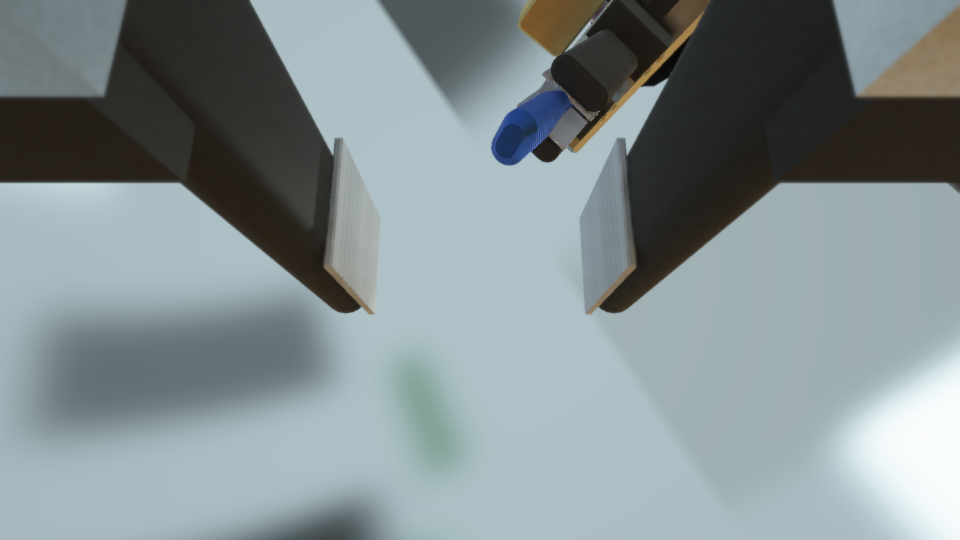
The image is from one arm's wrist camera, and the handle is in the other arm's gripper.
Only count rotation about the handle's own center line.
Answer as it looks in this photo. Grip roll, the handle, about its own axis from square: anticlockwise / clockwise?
Anticlockwise
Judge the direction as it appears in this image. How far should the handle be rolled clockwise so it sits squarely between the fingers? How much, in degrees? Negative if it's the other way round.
+10
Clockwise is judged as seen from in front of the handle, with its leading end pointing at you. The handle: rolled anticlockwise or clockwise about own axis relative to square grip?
Anticlockwise
